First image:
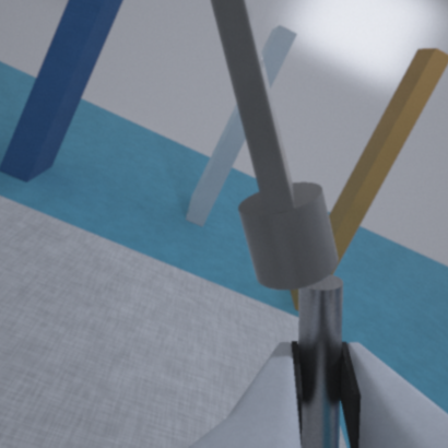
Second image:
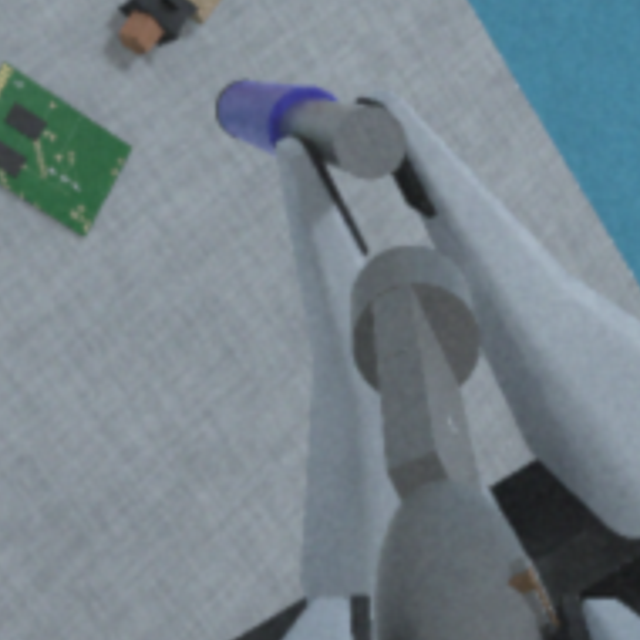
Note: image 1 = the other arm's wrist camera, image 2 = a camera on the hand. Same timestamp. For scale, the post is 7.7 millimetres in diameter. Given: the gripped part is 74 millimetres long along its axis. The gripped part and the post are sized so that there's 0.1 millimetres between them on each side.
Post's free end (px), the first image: [321, 281]
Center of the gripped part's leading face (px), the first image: [297, 268]
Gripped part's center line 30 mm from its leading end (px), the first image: [245, 58]
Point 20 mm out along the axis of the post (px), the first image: [323, 168]
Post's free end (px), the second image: [370, 142]
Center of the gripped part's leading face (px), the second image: [409, 301]
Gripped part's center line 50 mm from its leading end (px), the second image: [452, 580]
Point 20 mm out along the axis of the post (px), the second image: [412, 154]
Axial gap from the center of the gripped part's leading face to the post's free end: 7.8 mm
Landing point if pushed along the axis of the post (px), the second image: [393, 289]
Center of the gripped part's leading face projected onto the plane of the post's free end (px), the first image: [296, 320]

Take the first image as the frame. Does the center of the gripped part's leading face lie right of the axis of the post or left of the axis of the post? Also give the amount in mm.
Left, 3.7 mm

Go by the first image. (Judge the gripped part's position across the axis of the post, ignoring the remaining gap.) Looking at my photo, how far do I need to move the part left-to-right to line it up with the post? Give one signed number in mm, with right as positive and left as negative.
+3.7 mm

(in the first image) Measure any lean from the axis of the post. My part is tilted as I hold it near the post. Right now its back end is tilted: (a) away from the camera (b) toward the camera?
b

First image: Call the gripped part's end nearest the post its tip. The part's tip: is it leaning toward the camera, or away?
away

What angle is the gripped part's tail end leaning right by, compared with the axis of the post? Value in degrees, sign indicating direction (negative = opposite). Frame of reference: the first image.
-13

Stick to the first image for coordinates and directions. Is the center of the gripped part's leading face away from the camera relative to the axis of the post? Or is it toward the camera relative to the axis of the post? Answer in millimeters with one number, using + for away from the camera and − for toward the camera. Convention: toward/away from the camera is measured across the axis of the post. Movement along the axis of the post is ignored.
-15.0

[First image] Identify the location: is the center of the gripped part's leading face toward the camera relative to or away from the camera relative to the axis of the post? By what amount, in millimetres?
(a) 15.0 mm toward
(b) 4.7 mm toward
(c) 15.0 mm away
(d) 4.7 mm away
a

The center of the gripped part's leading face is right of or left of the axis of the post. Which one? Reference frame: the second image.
Right
